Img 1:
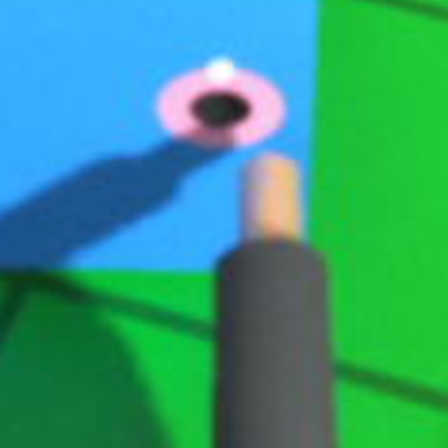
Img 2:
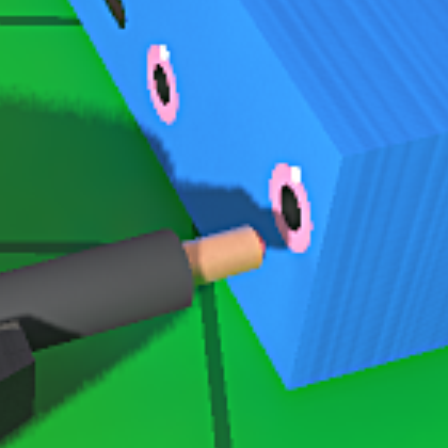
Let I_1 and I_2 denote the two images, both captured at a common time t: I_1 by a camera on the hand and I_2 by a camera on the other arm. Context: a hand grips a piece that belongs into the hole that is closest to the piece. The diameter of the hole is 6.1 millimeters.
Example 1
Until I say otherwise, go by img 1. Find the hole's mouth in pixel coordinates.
(220, 108)
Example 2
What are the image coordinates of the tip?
(267, 166)
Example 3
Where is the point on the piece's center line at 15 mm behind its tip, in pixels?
(271, 310)
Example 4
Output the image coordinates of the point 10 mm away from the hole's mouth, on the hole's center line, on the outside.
(217, 197)
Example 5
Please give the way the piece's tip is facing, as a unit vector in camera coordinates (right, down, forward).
[-0.06, -0.72, 0.70]
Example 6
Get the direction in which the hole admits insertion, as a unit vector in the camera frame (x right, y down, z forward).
[-0.03, -0.72, 0.70]
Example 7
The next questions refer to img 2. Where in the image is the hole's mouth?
(290, 208)
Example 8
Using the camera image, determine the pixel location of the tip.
(258, 245)
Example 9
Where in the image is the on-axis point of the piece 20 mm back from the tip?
(107, 287)
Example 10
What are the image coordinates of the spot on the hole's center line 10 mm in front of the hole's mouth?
(217, 226)
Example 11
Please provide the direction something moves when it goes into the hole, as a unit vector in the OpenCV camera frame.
[0.93, -0.26, 0.27]
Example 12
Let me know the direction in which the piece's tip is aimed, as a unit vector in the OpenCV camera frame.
[0.92, -0.28, 0.29]
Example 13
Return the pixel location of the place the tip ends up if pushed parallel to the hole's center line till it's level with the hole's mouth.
(305, 233)
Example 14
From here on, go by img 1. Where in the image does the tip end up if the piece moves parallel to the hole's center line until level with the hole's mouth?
(268, 110)
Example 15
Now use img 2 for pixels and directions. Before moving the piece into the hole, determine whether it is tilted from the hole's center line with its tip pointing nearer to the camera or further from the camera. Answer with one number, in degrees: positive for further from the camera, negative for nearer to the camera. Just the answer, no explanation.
+1
